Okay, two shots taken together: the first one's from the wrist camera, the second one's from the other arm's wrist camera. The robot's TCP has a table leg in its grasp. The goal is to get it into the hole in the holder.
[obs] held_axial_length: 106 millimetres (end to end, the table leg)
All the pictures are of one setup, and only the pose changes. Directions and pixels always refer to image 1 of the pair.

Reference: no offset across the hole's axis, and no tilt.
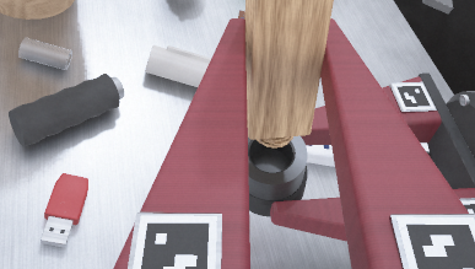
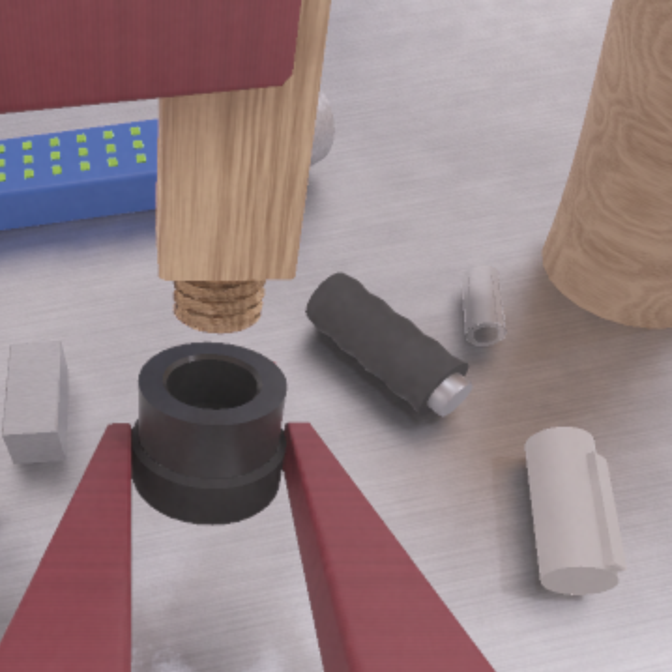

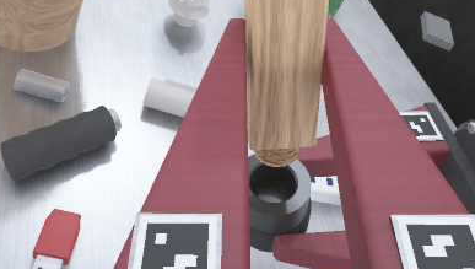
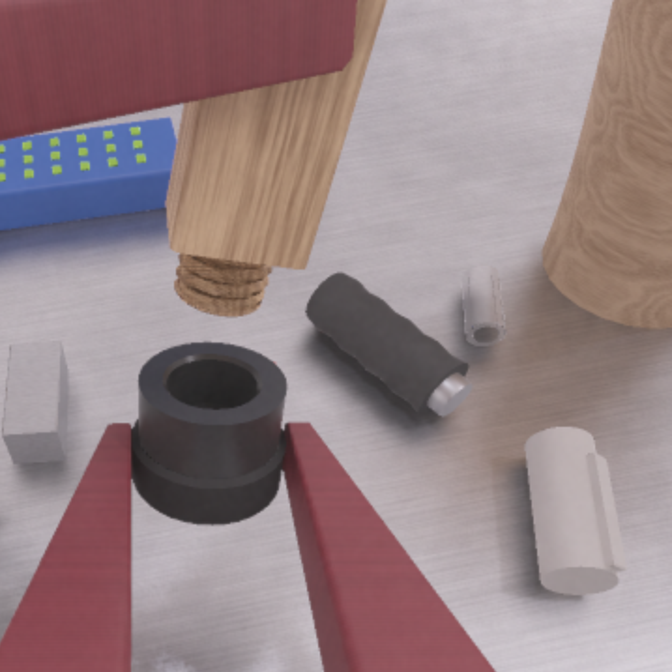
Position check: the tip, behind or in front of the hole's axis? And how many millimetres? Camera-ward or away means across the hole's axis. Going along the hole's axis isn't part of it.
0 mm

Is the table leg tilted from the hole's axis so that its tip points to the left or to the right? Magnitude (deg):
1 degree right
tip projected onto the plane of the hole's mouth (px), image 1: [273, 181]
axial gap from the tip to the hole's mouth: 18 mm

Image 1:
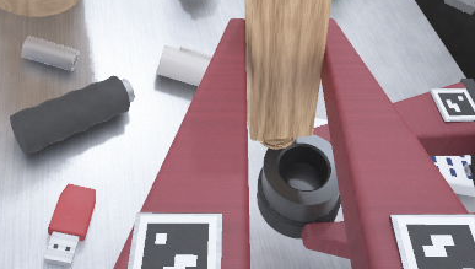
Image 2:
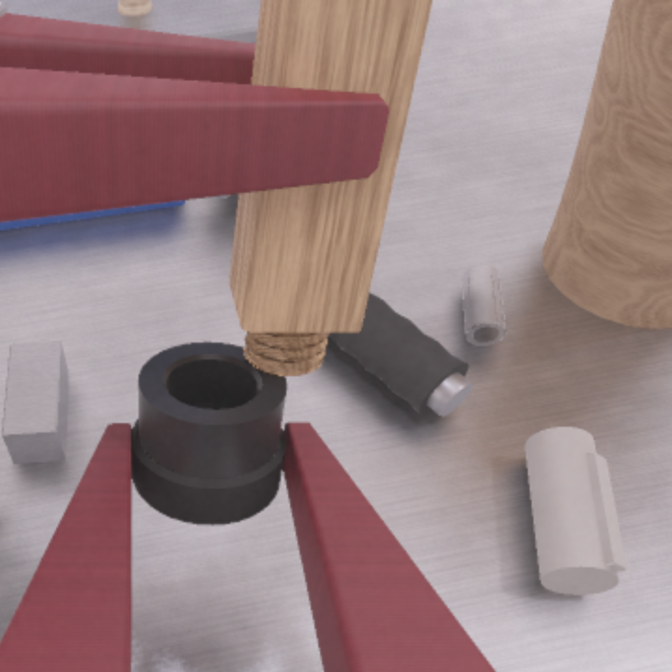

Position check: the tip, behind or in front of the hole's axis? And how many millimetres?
12 mm behind

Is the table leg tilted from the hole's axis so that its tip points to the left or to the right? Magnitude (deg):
1 degree right
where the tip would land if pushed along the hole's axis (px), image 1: [275, 132]
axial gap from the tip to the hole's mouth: 0 mm
